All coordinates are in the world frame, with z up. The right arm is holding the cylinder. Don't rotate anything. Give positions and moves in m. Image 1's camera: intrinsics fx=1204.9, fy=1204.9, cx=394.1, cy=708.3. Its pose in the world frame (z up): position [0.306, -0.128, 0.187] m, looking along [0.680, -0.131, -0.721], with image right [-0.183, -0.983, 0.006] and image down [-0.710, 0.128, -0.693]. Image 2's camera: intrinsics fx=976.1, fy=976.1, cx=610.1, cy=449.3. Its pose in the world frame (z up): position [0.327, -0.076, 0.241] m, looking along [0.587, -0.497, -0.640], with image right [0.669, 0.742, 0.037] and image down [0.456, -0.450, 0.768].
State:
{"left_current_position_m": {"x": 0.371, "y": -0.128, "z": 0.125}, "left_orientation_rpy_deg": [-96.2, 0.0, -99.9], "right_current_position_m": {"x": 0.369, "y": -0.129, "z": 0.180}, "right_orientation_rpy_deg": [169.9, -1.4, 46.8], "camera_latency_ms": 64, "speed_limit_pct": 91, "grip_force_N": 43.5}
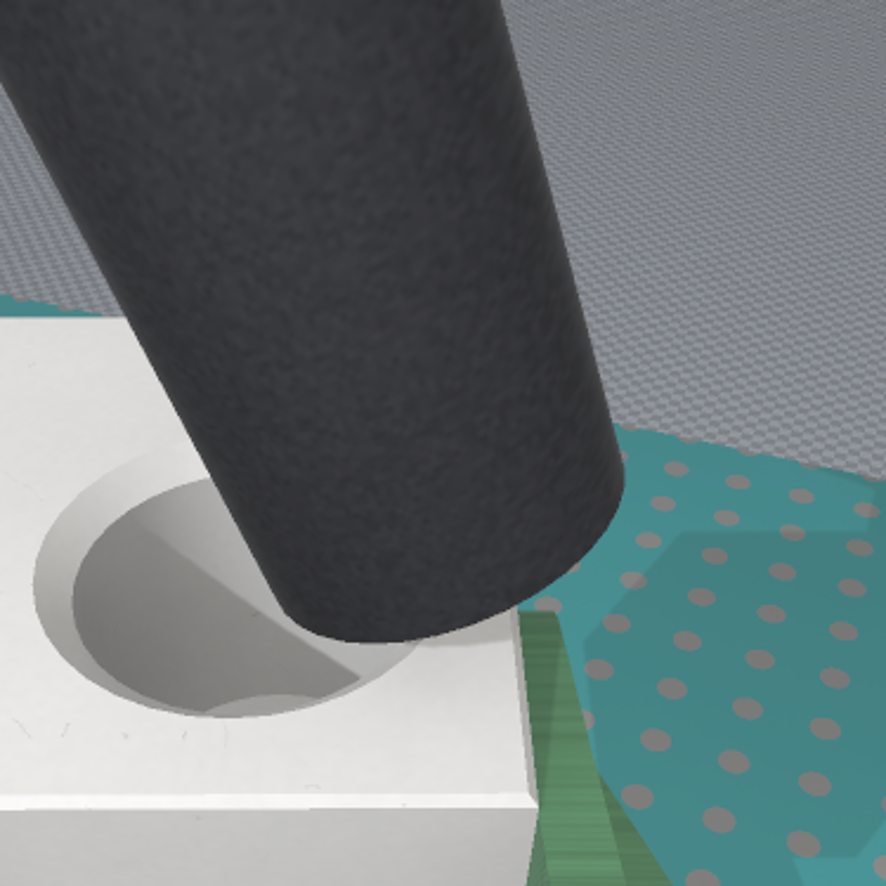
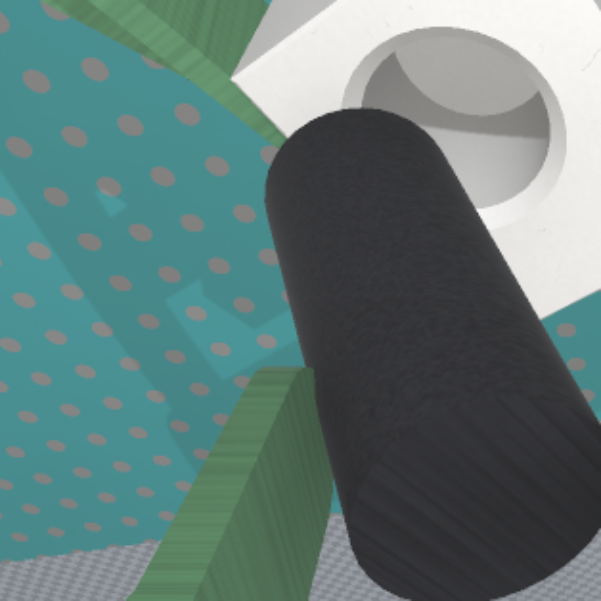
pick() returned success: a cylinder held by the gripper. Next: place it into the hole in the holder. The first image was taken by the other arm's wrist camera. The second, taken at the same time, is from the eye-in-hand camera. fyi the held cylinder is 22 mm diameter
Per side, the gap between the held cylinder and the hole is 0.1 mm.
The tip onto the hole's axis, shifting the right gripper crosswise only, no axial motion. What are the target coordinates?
{"x": 0.372, "y": -0.117, "z": 0.180}

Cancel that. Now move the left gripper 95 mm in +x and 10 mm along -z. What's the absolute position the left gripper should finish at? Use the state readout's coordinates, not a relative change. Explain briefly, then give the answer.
Now at {"x": 0.371, "y": -0.128, "z": 0.125}
Move by {"x": 0.095, "y": 0.000, "z": -0.010}
x: 0.371 + 0.095 = 0.466
y: -0.128 + 0.000 = -0.128
z: 0.125 - 0.010 = 0.115
So: {"x": 0.466, "y": -0.128, "z": 0.115}
